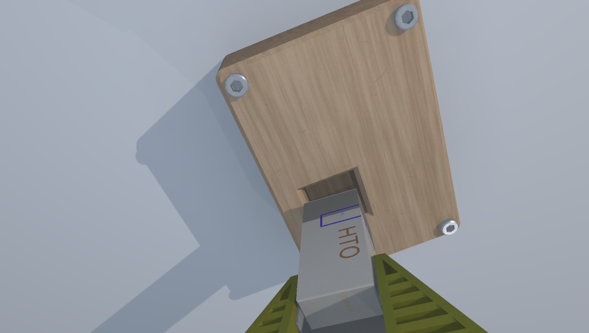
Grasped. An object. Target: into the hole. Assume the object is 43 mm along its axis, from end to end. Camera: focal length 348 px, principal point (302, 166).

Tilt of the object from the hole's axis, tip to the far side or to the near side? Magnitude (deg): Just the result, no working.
far side, 3°

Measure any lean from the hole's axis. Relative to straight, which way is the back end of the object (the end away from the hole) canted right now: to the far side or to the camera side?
Camera side

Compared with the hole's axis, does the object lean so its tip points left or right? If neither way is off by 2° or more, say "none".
right

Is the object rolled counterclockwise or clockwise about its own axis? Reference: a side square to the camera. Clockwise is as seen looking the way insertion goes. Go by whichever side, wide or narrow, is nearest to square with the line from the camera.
counterclockwise

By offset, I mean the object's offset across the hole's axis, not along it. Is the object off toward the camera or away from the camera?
away from the camera

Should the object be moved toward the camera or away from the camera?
toward the camera

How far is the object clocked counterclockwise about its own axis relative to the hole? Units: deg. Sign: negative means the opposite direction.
0
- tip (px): (338, 217)
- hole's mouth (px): (336, 203)
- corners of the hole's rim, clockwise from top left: (301, 191), (354, 171), (369, 214), (319, 233)
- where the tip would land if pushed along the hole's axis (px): (334, 207)
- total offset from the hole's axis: 1.8 mm
